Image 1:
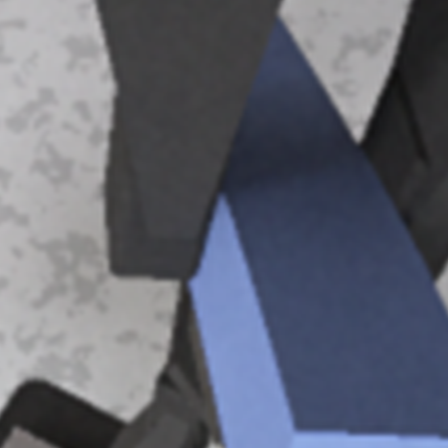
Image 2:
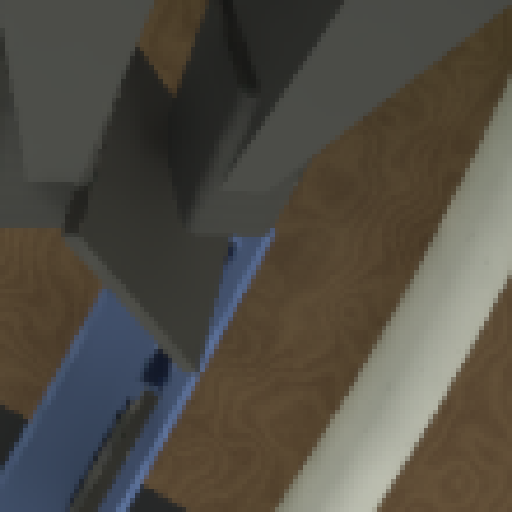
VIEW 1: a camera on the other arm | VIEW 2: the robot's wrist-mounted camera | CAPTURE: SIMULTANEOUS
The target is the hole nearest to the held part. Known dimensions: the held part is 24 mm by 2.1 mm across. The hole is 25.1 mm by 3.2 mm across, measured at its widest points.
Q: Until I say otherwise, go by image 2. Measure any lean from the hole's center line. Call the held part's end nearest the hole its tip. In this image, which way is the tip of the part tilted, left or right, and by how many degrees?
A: Right, 29 degrees
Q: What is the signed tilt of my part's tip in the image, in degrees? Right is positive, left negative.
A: 29°
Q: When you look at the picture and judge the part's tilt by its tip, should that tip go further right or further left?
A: The tip should go further left.
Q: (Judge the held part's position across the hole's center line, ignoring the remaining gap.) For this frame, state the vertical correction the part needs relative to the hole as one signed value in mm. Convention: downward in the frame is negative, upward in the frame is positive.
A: +2.3 mm
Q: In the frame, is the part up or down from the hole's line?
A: It's down from the line in the frame.
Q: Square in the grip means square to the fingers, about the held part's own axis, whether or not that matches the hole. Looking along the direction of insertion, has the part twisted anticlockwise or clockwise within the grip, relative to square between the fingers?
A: clockwise
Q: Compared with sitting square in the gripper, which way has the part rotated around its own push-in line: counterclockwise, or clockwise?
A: It has rotated clockwise, by 24 degrees.
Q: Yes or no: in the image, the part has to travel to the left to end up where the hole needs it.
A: No
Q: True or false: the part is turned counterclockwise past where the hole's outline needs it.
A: True
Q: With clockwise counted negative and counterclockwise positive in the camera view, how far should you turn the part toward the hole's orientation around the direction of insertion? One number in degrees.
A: -16°
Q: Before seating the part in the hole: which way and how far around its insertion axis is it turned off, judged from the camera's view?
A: counterclockwise 16°
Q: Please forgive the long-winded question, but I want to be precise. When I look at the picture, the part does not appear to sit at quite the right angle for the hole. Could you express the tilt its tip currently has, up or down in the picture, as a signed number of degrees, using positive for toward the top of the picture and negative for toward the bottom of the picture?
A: -17°
